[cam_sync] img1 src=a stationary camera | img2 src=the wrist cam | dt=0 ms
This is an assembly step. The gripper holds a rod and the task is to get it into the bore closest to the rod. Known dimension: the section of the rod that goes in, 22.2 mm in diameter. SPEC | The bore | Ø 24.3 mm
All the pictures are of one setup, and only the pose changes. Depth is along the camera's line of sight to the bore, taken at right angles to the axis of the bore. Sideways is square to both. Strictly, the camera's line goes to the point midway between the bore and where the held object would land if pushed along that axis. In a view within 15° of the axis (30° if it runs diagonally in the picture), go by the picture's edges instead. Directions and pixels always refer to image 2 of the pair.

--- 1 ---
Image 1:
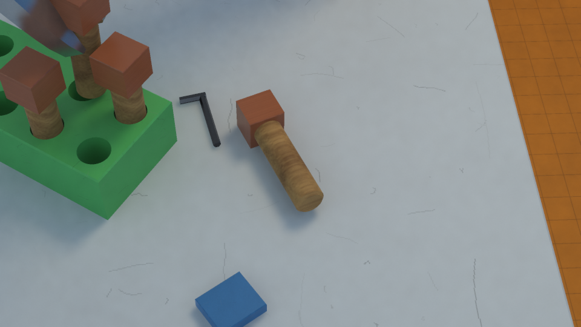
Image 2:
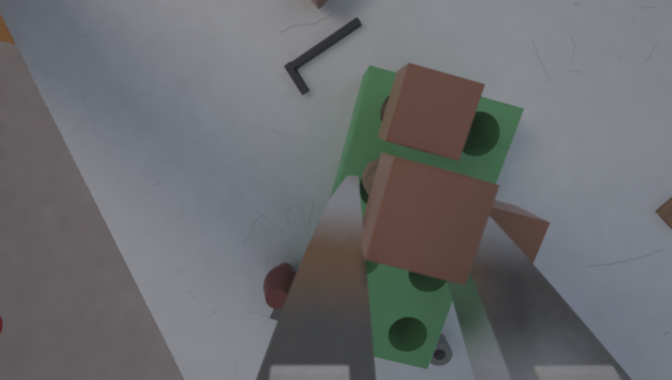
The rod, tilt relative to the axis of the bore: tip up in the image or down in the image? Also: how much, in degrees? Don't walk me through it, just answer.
down, 3.3°
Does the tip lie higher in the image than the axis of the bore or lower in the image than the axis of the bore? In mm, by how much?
higher, 6.5 mm
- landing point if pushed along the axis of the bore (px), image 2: (381, 176)

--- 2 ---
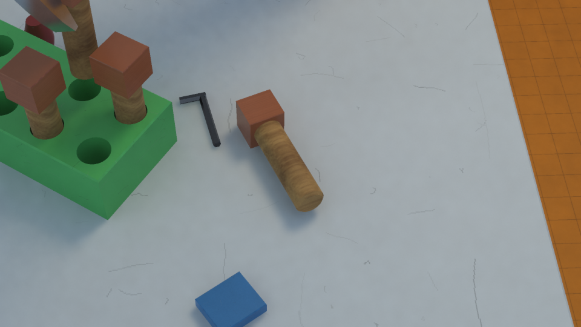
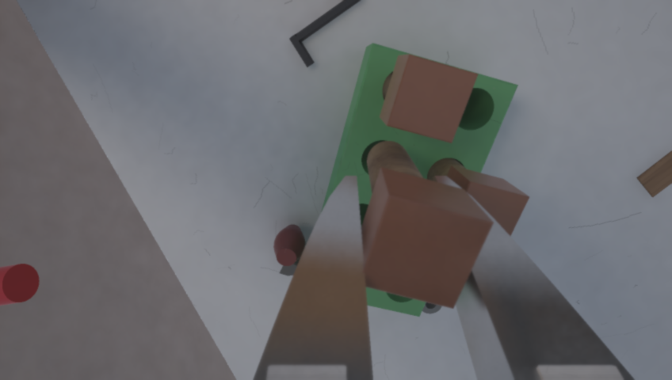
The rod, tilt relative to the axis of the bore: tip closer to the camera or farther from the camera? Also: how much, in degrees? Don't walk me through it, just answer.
farther, 1.2°
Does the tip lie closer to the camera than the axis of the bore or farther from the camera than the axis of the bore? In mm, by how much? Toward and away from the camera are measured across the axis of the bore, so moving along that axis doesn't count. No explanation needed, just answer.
closer, 4.7 mm
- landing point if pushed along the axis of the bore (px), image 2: (382, 150)

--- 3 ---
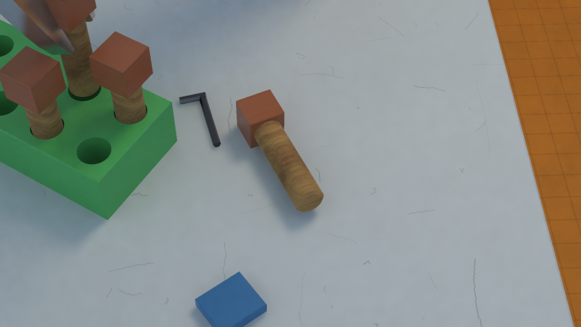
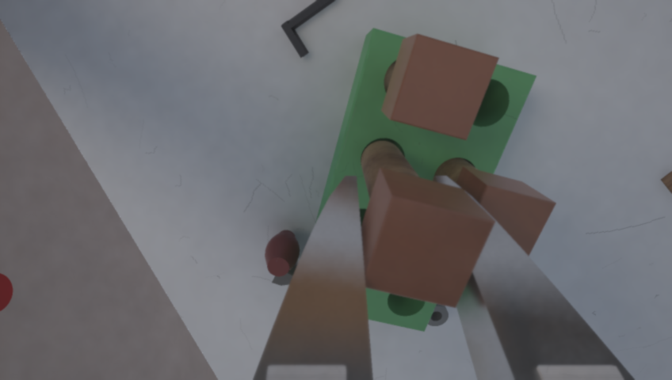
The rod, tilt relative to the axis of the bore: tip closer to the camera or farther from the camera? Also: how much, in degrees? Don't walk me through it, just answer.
0.0°
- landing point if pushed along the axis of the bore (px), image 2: (380, 159)

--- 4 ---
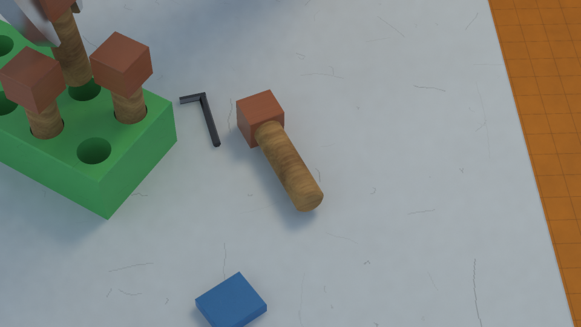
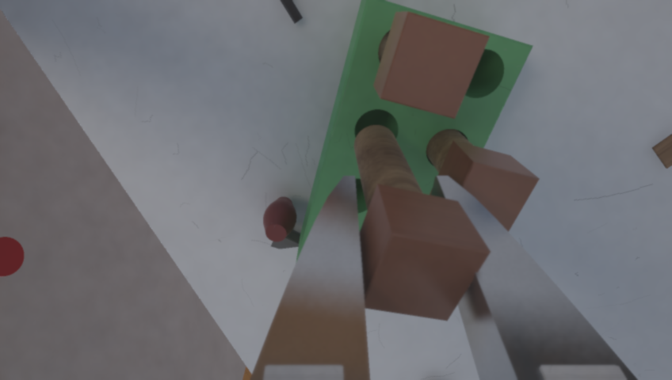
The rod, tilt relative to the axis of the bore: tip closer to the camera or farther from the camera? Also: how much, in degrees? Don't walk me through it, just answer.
closer, 4.2°
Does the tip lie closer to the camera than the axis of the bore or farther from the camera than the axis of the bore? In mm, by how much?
farther, 3.1 mm
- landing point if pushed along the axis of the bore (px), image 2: (372, 137)
